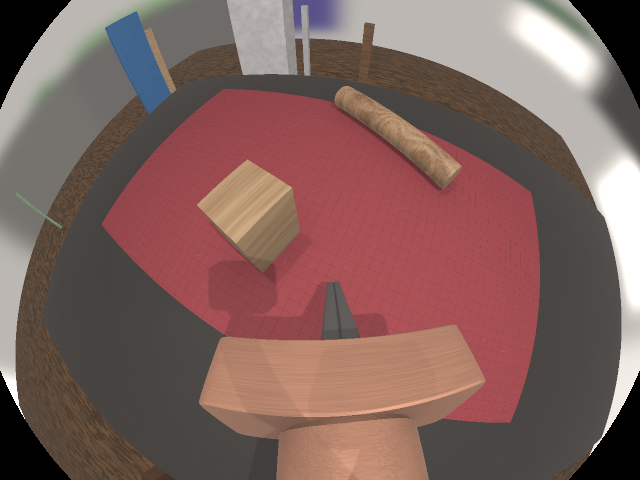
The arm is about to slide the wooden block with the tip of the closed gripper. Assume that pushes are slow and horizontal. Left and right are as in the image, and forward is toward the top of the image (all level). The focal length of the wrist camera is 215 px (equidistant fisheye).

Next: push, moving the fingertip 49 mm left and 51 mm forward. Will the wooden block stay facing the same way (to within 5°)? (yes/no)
no

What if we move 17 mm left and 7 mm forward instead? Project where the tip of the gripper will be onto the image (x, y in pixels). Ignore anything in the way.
(310, 276)

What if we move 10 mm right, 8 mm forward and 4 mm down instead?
(345, 275)

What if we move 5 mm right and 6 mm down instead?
(339, 286)

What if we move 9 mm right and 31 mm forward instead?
(343, 245)

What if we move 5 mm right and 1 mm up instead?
(340, 284)
